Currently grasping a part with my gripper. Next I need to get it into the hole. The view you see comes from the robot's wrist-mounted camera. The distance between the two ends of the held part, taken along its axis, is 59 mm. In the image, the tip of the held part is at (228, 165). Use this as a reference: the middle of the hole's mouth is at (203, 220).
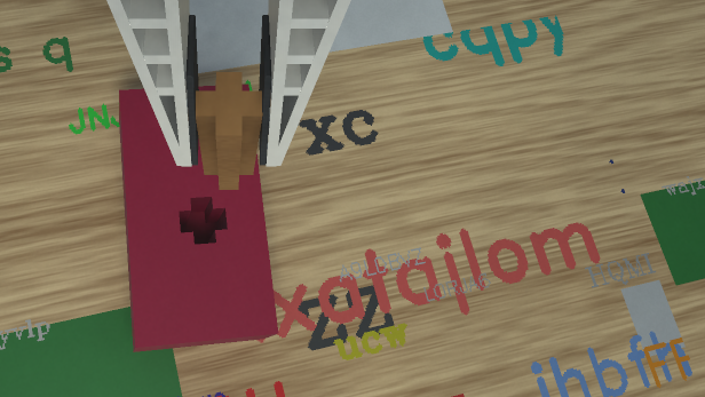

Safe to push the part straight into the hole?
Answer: Not yet. Tilt the part's top 8° right and 4° up in the image, pivoting on its tip. Roll it 6° counterclockwise, as seen from its top. Shift the part 2.3 mm left and 6.0 mm down in the image. Then guide it straight in.
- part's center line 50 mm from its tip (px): (228, 115)
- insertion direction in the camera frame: [-0.14, 0.33, 0.94]
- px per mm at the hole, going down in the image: 3.1
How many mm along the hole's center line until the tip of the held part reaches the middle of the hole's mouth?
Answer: Can't tell exactly from nearly end-on: probably 22 to 48 mm. A look from the side would settle it.
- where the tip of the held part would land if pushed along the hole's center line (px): (210, 202)
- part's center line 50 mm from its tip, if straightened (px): (261, 100)
